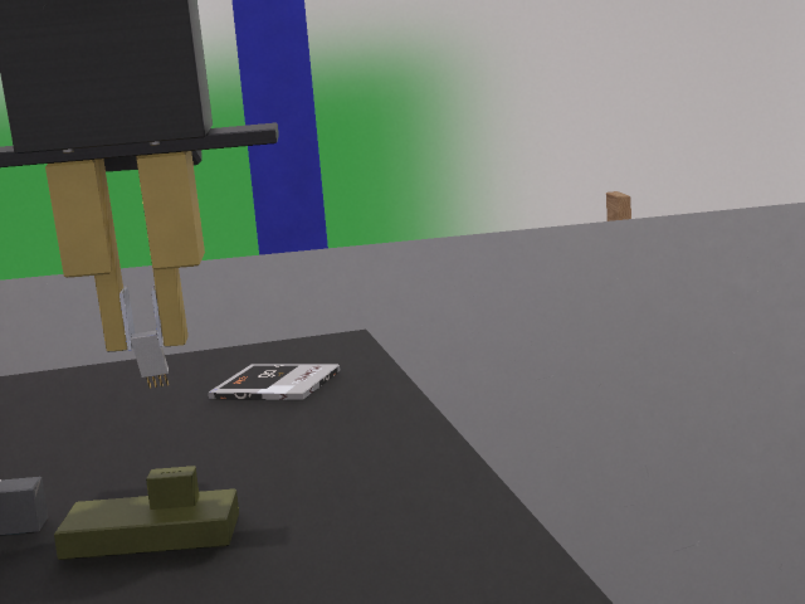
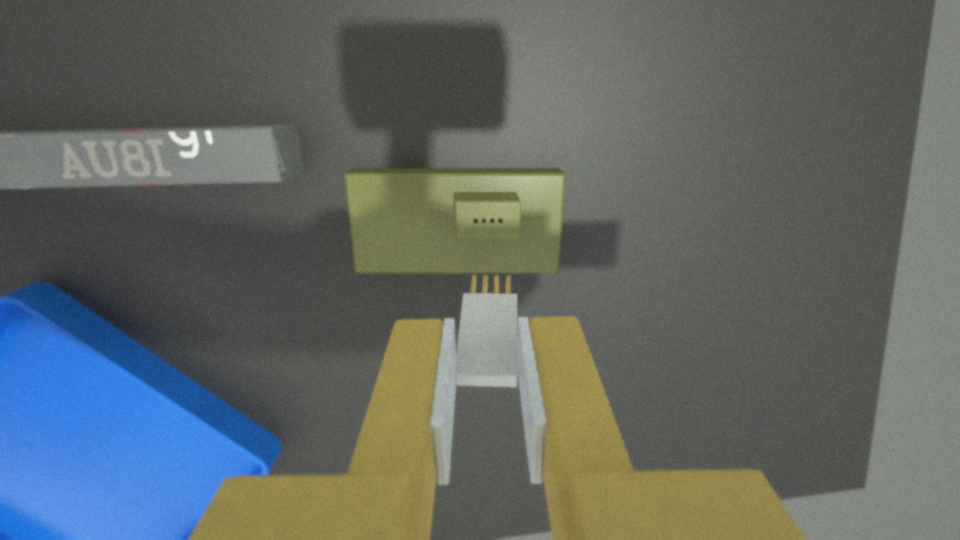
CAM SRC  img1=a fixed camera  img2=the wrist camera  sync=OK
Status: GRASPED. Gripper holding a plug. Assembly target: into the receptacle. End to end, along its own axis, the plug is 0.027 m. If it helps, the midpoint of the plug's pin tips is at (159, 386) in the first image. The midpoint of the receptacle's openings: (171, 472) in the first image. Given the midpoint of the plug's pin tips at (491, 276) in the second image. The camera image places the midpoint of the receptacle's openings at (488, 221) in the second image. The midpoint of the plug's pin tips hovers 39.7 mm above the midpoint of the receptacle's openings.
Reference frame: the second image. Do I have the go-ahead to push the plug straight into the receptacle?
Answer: No. Swing the plug's back end 4.5° to the right and 20.2° toward the viewer, pivoting on its leading end. Move the plug 2.3 mm toward the viewer. Then push it straight in.
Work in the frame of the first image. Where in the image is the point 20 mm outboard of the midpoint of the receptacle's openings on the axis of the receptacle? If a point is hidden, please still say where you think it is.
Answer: (165, 428)
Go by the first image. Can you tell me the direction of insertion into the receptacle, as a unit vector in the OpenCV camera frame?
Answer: [0.08, 0.98, 0.21]
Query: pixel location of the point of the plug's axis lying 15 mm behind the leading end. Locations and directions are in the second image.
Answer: (488, 328)
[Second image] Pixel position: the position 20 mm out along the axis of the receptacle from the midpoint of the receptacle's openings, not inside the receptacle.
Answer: (489, 240)
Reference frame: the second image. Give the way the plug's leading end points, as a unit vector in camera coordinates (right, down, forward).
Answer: [0.06, -0.66, 0.75]
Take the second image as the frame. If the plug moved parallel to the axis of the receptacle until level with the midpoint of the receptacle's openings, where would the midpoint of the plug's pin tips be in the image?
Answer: (488, 228)
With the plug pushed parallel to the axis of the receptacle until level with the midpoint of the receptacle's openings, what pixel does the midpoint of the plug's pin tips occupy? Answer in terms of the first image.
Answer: (170, 473)
